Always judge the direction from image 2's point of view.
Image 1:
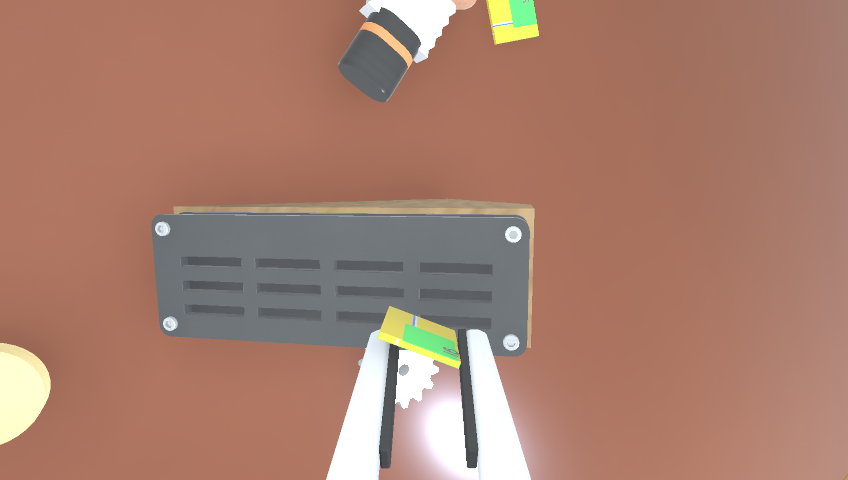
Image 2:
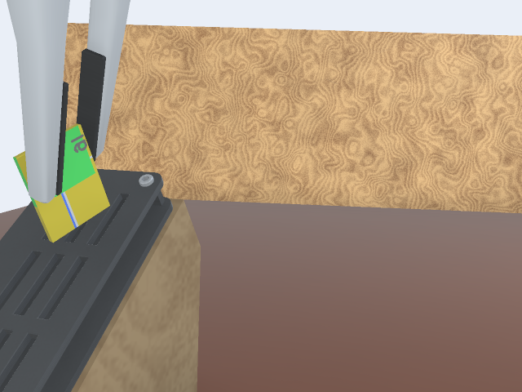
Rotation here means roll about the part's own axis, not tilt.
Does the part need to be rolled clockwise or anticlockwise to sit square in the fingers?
Anticlockwise

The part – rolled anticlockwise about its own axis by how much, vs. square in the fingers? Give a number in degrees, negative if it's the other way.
-21

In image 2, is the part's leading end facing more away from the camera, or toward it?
Away
